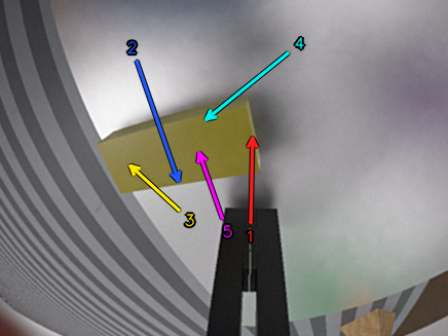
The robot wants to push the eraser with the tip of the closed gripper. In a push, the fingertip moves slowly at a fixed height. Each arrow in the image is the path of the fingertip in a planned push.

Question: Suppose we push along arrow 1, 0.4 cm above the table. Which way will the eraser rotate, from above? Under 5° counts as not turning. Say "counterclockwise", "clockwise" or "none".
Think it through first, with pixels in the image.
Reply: The push goes from (250, 222) to (252, 138).
In the image, it goes mostly up.
The center of mass is at (175, 148).
The push's line passes right of the center of mass.
Pushing up, right of the center of mass, turns it counterclockwise.
Answer: counterclockwise
